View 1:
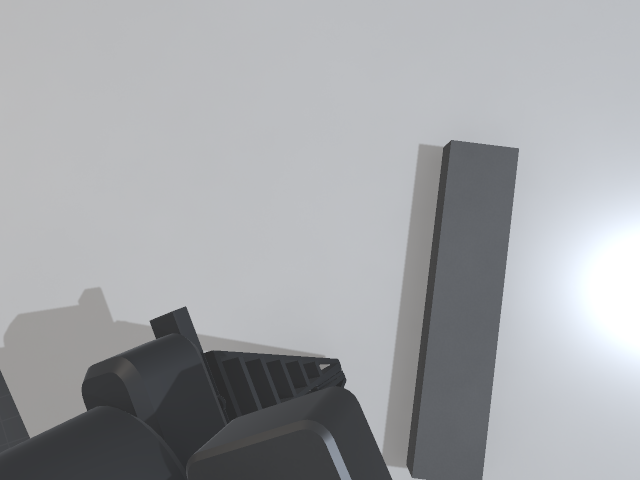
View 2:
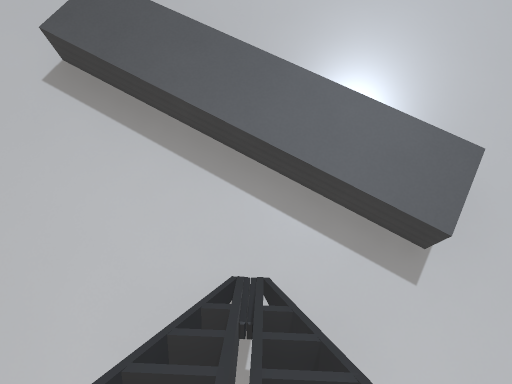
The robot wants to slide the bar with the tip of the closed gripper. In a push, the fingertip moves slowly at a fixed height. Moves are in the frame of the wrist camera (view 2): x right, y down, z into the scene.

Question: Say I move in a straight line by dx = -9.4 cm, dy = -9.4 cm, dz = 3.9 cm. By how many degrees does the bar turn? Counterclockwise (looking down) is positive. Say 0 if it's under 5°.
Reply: 0
